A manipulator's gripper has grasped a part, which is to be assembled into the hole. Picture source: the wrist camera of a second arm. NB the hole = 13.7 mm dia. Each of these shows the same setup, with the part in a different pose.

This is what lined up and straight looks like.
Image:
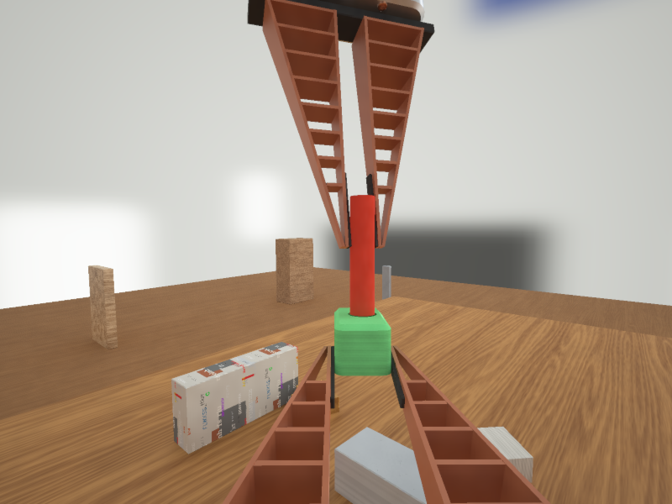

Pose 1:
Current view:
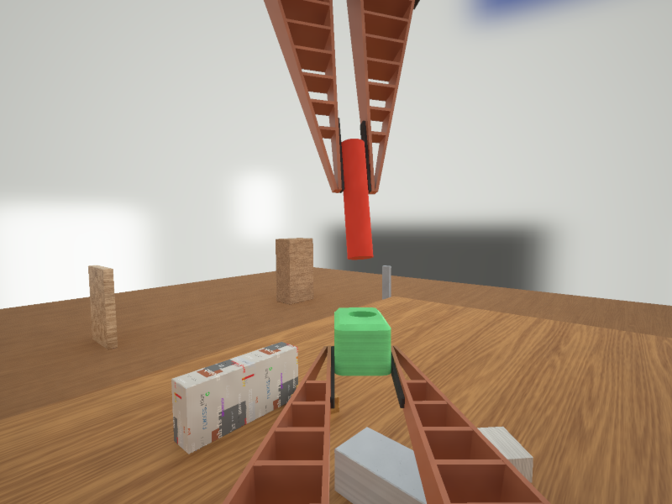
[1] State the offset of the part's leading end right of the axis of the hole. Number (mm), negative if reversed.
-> -0.9
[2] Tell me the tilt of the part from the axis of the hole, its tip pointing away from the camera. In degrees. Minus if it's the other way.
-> -9.7
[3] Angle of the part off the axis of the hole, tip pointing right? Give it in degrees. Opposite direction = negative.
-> 4.1
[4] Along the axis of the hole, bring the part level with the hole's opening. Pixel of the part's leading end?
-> [360, 316]
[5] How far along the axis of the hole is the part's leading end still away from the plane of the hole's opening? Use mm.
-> 26.8 mm

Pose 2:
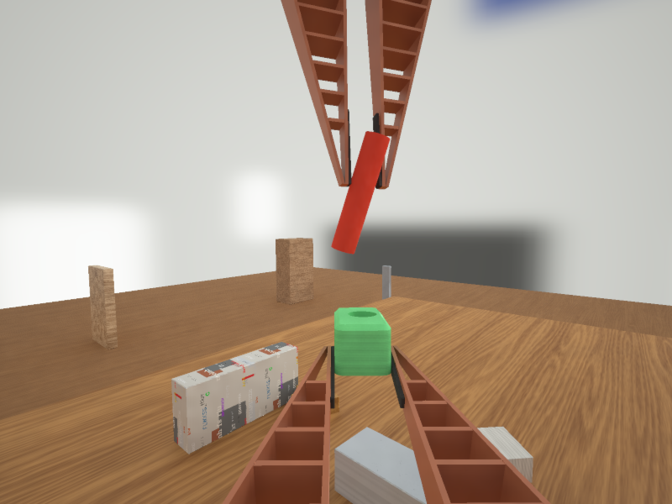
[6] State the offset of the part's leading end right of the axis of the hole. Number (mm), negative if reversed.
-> -9.3
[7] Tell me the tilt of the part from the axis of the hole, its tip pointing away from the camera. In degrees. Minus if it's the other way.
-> 8.0
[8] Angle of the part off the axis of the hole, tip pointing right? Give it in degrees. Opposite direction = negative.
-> -17.2
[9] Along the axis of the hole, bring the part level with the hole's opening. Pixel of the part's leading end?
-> [342, 312]
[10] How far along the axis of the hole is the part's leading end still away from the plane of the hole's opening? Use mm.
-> 30.4 mm

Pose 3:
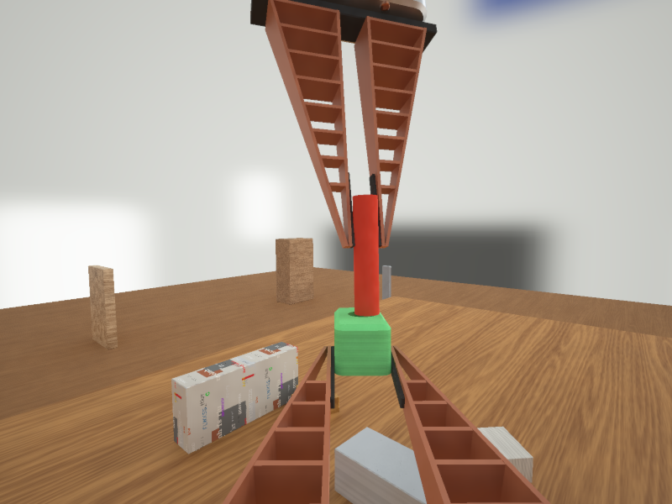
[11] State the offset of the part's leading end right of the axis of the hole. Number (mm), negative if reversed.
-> 2.2
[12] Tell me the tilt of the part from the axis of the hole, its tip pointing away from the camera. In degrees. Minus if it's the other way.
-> 0.8
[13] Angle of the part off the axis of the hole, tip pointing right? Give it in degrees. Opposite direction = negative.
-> 1.0
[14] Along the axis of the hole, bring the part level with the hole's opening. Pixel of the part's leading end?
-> [367, 313]
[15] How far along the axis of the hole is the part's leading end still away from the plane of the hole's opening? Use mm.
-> 0.3 mm

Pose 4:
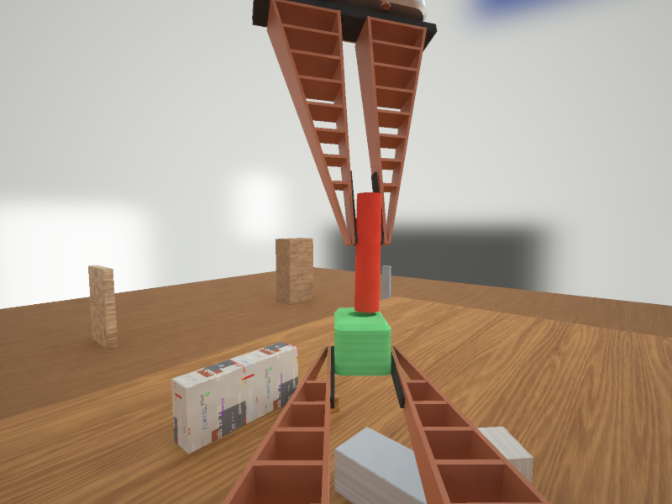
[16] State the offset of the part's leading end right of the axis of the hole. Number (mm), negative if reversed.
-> 2.1
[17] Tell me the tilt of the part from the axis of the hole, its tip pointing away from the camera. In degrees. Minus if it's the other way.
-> 0.7
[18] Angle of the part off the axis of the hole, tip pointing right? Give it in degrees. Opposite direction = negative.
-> -1.3
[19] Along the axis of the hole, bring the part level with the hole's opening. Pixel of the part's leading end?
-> [366, 313]
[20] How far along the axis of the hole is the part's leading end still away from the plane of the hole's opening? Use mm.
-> 1.5 mm
